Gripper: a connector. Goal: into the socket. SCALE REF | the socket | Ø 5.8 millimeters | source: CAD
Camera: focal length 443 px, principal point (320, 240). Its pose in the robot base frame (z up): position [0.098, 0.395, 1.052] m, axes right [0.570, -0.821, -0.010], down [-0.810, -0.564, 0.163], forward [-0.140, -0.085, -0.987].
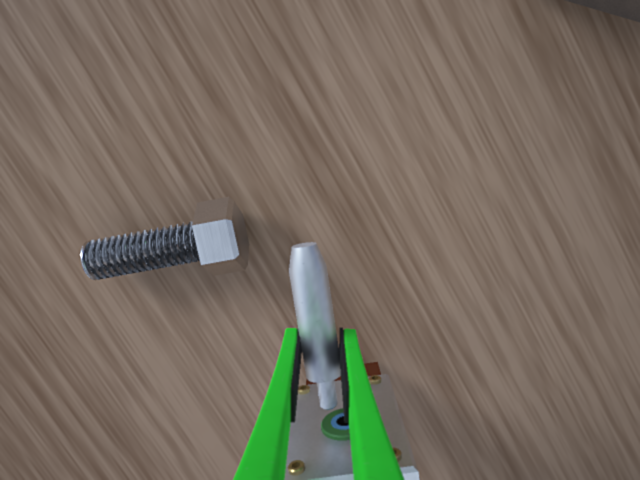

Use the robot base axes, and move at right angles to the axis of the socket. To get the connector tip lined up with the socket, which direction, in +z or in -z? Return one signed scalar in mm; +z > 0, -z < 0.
+2
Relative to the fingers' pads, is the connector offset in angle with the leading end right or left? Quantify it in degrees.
right, 9°
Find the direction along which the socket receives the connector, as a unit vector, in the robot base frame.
[-0.73, -0.69, 0.00]
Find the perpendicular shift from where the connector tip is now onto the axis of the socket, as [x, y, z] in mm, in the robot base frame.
[3.0, -3.2, 2.3]
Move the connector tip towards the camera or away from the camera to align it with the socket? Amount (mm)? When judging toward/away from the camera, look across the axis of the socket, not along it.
towards, 3 mm
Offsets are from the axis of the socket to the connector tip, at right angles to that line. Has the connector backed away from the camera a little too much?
Yes
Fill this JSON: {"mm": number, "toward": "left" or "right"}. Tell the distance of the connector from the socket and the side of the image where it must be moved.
{"mm": 4, "toward": "right"}
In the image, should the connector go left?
No
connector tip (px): (329, 406)
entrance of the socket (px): (345, 420)
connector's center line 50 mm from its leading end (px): (304, 250)
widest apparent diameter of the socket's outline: 19 px
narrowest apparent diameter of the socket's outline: 11 px
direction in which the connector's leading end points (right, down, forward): [0.15, 0.98, 0.16]
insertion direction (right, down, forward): [0.15, 0.98, 0.16]
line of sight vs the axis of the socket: 58°
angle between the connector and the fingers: 93°
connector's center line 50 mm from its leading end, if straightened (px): (304, 250)
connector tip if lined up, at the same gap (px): (343, 408)
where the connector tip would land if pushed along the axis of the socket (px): (331, 418)
